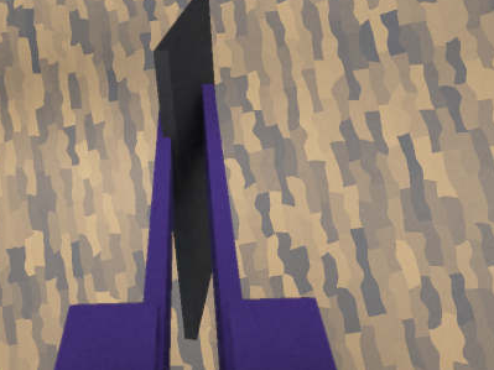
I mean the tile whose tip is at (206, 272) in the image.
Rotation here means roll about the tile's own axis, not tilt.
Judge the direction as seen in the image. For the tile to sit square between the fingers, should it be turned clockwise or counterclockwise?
Counterclockwise
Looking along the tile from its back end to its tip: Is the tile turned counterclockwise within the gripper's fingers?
No
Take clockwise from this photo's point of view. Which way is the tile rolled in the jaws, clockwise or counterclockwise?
Clockwise
